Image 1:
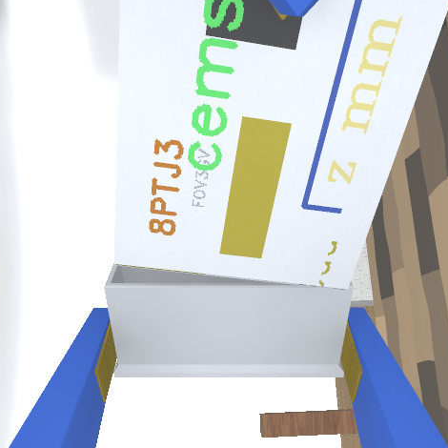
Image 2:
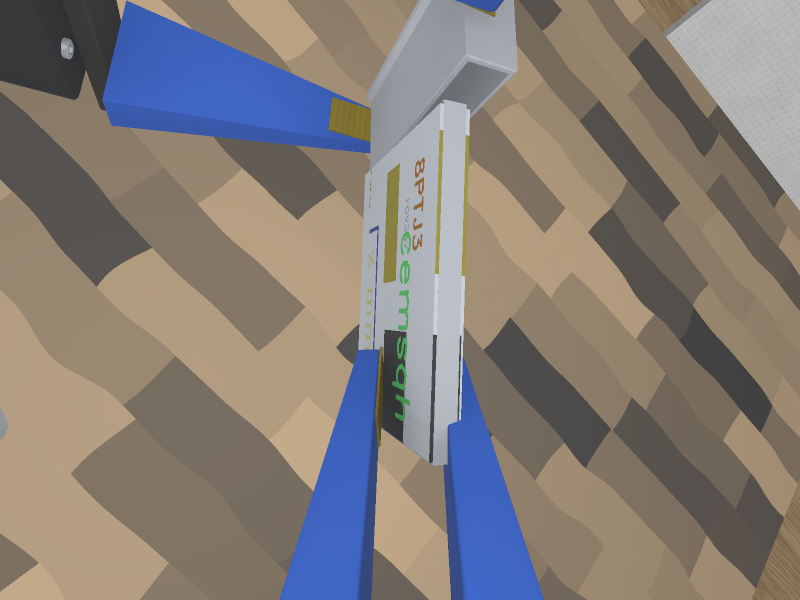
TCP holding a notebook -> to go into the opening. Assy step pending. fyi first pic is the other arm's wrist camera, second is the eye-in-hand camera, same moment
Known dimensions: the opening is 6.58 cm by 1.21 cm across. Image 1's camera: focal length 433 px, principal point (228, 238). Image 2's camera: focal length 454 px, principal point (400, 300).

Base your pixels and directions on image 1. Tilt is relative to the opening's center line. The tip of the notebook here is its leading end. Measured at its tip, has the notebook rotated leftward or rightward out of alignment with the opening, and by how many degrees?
Leftward, 8.6°
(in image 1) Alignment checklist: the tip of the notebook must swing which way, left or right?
right
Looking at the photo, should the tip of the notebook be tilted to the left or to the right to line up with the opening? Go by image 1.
To the right.
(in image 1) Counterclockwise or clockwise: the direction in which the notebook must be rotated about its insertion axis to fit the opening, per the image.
clockwise
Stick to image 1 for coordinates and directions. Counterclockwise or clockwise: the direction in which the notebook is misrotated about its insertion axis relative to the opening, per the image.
counterclockwise
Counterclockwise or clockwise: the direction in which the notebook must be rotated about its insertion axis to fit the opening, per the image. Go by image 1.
clockwise
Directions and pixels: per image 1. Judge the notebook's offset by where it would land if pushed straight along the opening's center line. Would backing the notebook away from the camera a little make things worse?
No
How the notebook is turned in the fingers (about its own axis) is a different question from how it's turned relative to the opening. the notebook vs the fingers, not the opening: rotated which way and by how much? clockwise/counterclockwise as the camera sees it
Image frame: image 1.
clockwise, 22.6°
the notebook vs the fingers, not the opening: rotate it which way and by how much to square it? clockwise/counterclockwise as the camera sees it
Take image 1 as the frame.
counterclockwise, 22.6°
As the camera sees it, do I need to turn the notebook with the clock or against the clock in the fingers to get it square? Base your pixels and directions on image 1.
against
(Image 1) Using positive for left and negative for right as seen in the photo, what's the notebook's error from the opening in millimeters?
-1.1 mm
